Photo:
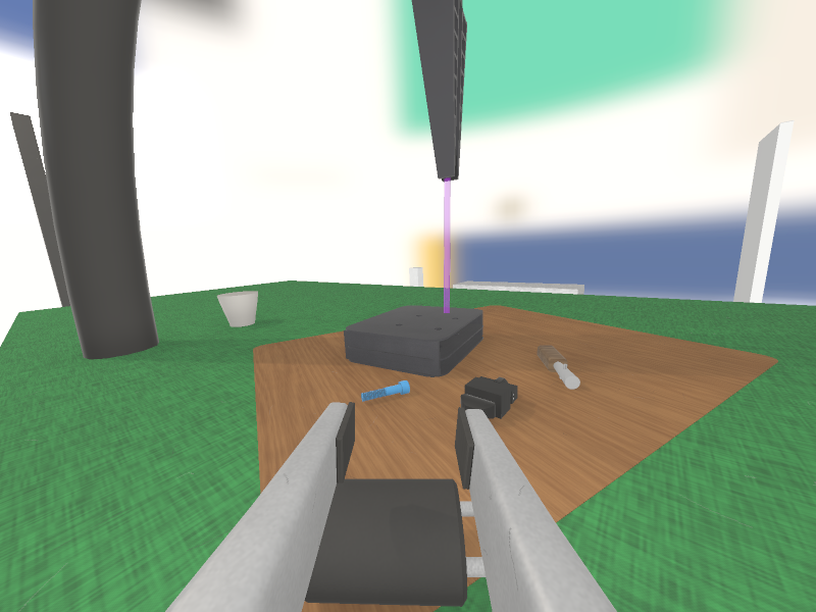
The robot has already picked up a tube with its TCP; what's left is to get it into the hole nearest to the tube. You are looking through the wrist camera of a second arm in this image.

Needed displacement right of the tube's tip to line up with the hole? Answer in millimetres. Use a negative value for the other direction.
-8.0
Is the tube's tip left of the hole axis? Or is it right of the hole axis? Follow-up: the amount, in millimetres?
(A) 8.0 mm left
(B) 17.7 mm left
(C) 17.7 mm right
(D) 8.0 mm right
D
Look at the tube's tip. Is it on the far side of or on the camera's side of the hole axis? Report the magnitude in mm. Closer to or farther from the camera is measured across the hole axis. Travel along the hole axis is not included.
Can't tell exactly from this view: somewhere between 6.0 mm to the camera's side and 8.0 mm to the far side. A closer look or another angle would help.
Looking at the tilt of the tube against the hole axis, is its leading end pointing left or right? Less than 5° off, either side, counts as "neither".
neither
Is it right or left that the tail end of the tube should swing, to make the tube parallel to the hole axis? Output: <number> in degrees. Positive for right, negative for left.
-2
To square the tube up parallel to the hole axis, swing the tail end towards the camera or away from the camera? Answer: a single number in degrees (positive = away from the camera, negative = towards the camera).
-2
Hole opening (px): x=438, y=328
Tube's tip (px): x=446, y=312
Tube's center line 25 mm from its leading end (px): x=446, y=284
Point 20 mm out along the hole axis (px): x=437, y=307
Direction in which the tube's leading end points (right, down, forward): [0.02, 0.99, 0.15]
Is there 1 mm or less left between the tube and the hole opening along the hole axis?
No
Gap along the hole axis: 15.0 mm
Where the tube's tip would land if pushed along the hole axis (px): x=447, y=329
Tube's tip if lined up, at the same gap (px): x=437, y=312
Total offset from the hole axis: 8.3 mm
